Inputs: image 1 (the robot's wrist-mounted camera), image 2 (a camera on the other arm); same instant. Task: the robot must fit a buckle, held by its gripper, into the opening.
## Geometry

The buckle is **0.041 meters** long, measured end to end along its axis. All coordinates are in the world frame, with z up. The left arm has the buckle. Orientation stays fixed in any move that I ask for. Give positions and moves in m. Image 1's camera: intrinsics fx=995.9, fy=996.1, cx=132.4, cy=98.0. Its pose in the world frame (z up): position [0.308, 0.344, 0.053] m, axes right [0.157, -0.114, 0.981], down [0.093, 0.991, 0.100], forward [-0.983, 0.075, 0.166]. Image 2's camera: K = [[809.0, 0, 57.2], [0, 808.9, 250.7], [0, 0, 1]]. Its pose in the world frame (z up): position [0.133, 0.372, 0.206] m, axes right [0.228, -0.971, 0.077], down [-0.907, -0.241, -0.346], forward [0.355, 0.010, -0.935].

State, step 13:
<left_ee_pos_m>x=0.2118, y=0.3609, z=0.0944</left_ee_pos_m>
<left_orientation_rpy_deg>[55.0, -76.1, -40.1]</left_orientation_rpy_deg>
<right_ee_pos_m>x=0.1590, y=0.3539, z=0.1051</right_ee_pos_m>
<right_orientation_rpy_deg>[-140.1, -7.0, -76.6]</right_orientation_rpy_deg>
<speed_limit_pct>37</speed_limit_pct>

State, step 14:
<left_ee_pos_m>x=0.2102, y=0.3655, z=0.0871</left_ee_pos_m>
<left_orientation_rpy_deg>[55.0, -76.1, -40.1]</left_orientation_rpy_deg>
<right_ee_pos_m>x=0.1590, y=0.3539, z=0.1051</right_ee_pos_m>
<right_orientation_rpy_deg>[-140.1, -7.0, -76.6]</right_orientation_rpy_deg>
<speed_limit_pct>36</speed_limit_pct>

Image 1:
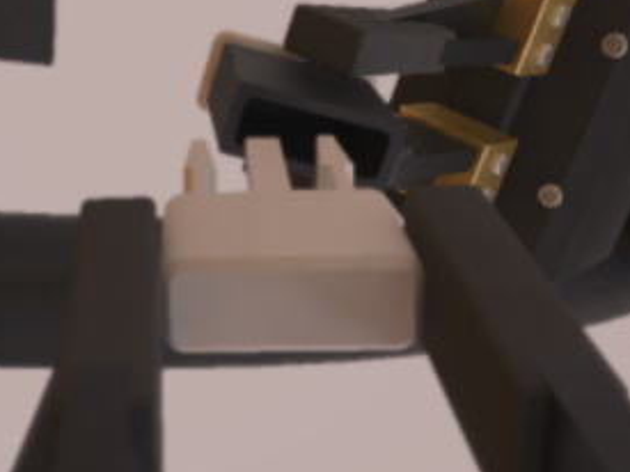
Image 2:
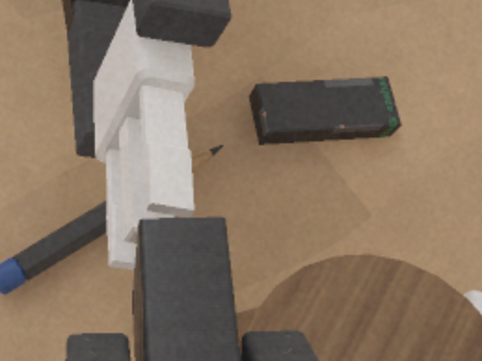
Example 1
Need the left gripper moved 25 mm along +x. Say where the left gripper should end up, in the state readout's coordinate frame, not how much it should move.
x=0.2352, y=0.3655, z=0.0871
